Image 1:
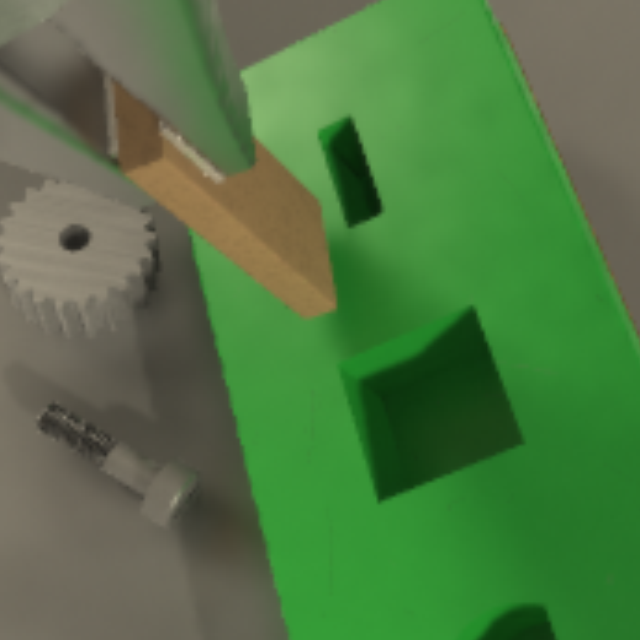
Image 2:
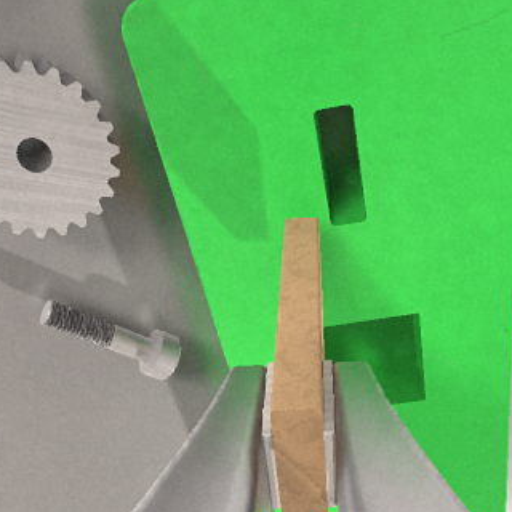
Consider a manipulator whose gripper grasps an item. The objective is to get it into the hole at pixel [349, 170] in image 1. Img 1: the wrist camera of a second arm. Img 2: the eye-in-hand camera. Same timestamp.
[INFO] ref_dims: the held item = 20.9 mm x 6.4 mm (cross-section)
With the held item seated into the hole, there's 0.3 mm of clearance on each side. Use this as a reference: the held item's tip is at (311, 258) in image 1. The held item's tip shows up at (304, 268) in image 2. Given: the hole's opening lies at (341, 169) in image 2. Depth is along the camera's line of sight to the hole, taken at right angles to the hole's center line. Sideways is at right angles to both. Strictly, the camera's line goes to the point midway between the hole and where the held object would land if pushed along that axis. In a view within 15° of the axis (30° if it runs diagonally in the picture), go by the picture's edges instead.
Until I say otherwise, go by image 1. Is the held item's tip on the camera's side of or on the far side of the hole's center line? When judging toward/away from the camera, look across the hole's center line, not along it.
Camera's side
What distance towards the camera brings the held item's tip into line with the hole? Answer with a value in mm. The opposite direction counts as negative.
-11.1
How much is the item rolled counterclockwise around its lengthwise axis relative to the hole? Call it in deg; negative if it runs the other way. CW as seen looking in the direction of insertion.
-7
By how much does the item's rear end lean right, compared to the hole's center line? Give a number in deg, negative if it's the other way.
0
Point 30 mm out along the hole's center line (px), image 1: (276, 88)
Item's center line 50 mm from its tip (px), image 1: (159, 121)
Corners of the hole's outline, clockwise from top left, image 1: (316, 131), (351, 114), (385, 212), (348, 229)
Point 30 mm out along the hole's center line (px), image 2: (348, 238)
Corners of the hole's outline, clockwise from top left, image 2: (312, 110), (352, 103), (367, 221), (331, 226)
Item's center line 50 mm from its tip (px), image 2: (301, 439)
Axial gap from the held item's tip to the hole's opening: 5.4 mm
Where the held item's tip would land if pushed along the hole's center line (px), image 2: (305, 256)
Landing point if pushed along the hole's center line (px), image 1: (323, 270)
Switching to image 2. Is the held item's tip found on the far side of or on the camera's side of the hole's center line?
Far side
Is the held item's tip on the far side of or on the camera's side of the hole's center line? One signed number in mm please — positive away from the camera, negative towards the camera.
+17.3
